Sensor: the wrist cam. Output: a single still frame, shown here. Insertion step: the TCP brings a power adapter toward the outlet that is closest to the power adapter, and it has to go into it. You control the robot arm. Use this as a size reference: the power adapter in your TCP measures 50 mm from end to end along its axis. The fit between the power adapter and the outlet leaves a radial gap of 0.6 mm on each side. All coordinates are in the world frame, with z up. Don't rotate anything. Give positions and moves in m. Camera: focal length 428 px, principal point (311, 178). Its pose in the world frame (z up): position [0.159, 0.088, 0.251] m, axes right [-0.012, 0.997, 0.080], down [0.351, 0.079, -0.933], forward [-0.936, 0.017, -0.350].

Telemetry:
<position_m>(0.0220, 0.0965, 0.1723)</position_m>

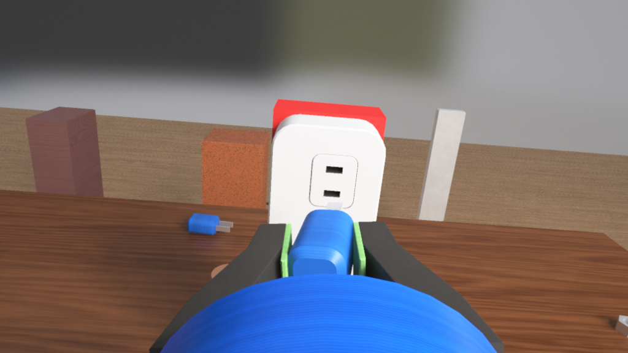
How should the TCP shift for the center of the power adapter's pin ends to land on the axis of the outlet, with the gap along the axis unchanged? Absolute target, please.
(0.0220, 0.0964, 0.1741)
